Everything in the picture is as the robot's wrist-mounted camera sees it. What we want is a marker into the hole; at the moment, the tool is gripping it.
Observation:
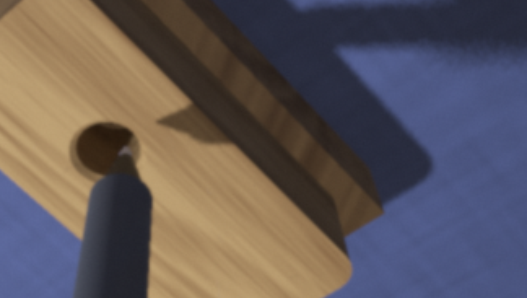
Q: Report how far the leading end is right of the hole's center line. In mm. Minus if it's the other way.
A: 3.8
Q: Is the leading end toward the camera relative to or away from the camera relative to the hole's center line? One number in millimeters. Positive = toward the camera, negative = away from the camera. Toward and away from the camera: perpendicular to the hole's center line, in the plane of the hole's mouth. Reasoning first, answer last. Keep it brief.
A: Leading end at (126, 148), hole at (107, 153)
Gap along the axis ≈ 9.8 mm
Pushed straight in, it lands at (129, 122)
Its miss has a component of 33.2 px toward the camera
Scale that way ≈ 3.89 px/mm
Offset = 33.2 / 3.89 = 8.5 mm
Answer: 8.5
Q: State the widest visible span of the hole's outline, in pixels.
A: 66 px
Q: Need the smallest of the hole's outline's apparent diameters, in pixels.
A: 54 px
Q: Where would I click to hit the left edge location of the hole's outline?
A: (75, 148)
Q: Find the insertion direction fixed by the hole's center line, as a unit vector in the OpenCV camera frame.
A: [0.07, -0.44, 0.90]
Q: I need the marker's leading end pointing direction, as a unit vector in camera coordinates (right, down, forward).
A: [0.06, -0.44, 0.90]
